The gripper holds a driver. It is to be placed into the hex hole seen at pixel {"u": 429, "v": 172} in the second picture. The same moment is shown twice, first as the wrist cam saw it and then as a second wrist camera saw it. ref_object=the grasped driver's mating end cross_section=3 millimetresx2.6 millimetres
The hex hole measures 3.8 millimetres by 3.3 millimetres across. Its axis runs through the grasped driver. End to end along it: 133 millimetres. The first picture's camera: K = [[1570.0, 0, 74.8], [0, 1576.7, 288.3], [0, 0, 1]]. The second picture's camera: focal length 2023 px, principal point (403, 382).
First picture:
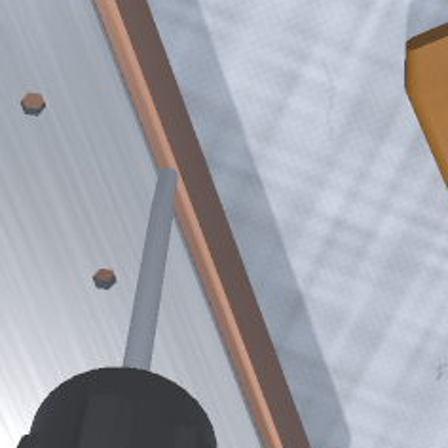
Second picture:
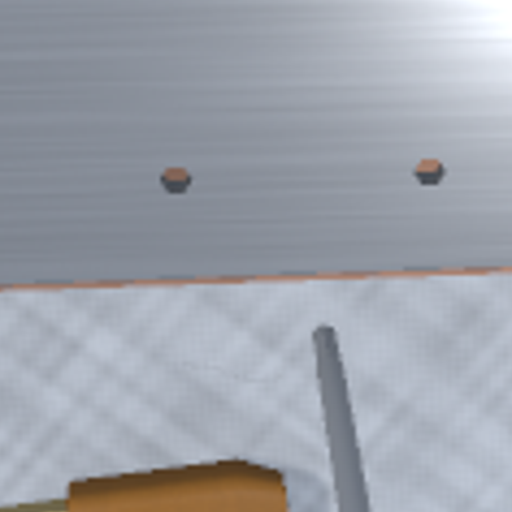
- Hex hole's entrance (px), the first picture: (33, 104)
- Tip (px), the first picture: (167, 175)
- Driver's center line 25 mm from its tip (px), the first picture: (154, 254)
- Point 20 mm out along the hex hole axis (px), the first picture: (31, 151)
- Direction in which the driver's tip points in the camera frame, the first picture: [0.12, -0.45, 0.88]
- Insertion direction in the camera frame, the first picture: [-0.02, -0.41, 0.91]
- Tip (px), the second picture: (324, 335)
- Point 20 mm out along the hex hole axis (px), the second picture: (449, 253)
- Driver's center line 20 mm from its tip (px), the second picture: (336, 406)
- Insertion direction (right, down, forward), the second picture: [-0.10, -0.53, 0.84]
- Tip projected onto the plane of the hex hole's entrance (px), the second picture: (318, 288)
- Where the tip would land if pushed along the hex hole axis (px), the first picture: (162, 149)
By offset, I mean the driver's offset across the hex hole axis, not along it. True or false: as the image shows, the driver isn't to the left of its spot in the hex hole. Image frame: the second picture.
False
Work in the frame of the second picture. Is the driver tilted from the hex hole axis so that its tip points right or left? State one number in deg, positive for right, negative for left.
-2
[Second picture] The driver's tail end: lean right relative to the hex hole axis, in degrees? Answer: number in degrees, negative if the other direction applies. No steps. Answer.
2
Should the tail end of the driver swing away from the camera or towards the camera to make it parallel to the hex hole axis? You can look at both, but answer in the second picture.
Away
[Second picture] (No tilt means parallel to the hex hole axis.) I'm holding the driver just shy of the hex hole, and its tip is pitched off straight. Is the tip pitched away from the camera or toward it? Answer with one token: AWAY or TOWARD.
AWAY
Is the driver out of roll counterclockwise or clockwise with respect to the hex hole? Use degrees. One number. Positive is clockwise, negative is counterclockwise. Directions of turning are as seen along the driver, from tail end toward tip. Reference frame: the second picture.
22
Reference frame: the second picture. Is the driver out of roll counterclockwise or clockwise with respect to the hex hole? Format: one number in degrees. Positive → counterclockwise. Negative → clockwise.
-22
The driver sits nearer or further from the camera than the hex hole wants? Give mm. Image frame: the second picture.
Further, 12.7 mm.
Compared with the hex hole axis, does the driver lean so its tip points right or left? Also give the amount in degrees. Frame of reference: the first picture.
8° right
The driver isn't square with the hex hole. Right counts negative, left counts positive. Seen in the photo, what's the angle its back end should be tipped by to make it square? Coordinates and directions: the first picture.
-8°
